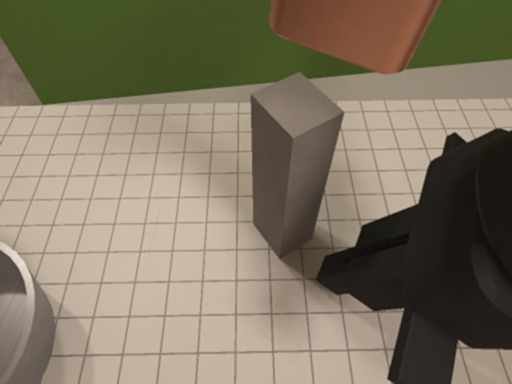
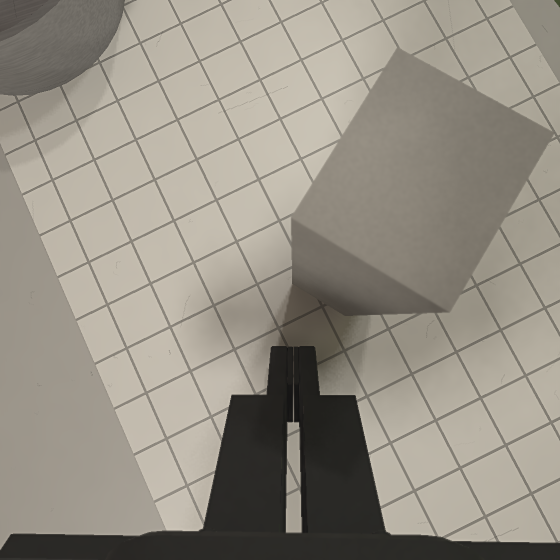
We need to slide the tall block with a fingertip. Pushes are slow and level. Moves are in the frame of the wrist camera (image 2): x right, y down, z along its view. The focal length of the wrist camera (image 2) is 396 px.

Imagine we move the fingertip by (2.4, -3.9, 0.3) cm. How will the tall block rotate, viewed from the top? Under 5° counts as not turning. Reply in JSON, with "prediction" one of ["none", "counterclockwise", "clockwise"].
{"prediction": "counterclockwise"}
